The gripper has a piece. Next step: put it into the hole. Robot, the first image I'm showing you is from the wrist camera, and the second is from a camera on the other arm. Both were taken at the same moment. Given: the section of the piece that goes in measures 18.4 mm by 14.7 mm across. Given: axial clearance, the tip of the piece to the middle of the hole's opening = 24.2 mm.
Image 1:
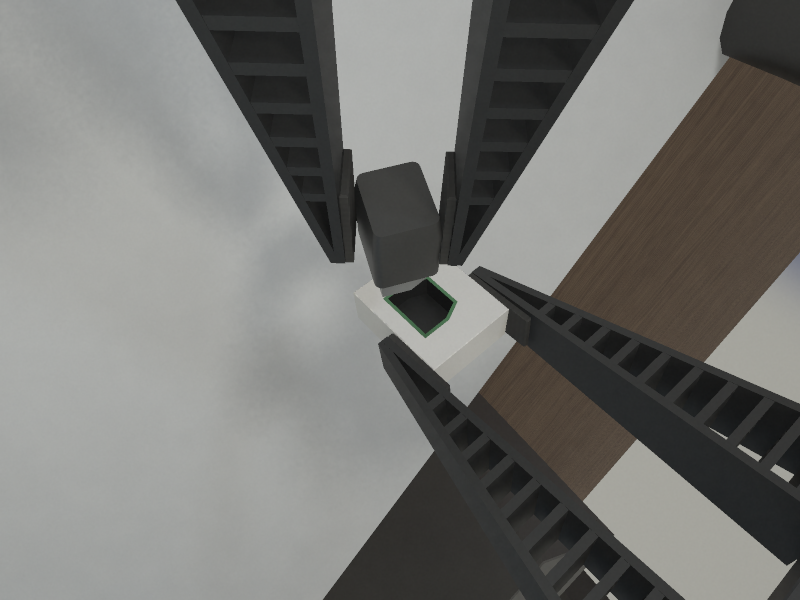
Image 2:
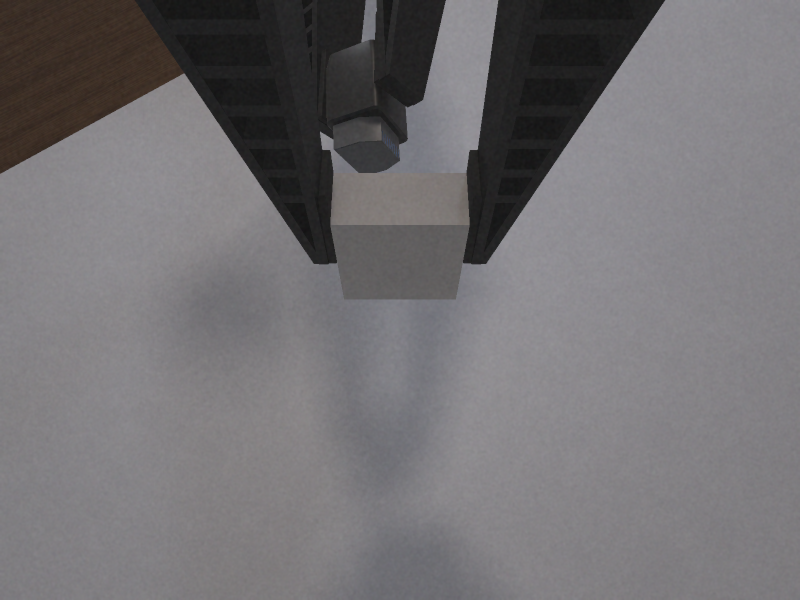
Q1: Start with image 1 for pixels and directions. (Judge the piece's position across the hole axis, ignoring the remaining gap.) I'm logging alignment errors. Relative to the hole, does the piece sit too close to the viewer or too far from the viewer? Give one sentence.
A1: It sits too close to the viewer.
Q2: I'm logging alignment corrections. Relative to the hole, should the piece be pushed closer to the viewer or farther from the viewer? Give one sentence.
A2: It should be pushed farther from the viewer.
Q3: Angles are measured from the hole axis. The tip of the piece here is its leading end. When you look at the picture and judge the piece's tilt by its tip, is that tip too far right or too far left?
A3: The tip is too far left.
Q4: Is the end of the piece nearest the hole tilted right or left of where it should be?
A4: left
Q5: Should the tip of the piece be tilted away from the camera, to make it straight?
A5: No
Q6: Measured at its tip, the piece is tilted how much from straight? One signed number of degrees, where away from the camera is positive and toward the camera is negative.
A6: +8°
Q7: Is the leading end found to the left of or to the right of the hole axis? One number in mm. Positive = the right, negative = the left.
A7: -7
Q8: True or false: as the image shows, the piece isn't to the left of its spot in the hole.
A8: False
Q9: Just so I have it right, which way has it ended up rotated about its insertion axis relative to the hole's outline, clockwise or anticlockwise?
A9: Clockwise
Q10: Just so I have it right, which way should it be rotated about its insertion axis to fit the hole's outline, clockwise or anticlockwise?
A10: Anticlockwise
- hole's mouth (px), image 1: (423, 303)
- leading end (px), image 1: (397, 265)
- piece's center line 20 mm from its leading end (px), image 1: (397, 228)
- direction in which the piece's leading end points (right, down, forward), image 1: [0.00, 0.44, 0.90]
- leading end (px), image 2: (369, 158)
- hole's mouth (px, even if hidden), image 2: (391, 218)
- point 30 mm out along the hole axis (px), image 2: (392, 137)
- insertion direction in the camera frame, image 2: [0.00, 0.90, -0.44]
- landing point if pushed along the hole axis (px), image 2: (367, 224)
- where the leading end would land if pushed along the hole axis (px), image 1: (401, 309)
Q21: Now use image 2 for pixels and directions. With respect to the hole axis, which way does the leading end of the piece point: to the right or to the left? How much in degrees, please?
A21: 3 degrees right
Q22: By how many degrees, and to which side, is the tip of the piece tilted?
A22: 3° to the right
